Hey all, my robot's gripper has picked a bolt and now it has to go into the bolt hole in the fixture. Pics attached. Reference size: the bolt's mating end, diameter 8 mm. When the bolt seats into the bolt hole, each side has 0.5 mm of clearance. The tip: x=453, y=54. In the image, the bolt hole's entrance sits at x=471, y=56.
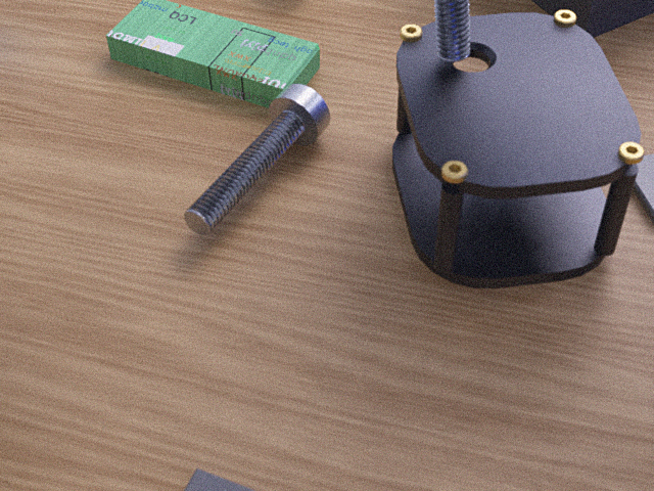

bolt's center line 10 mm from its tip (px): x=452, y=15
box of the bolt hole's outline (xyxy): [452, 45, 490, 68]
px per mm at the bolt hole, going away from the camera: 2.6
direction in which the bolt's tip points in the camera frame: [0.11, 0.74, 0.66]
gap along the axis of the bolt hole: 3 mm
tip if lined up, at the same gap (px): x=472, y=47
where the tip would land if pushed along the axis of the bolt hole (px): x=452, y=63

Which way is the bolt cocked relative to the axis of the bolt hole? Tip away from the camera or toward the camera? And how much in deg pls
toward, 5°

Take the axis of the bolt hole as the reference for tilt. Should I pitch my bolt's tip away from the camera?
Yes.

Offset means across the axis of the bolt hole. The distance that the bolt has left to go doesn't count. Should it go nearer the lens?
No

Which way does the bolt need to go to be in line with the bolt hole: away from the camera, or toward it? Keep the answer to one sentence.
It needs to go away from the camera.

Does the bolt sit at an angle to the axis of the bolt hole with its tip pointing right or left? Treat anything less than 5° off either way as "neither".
right
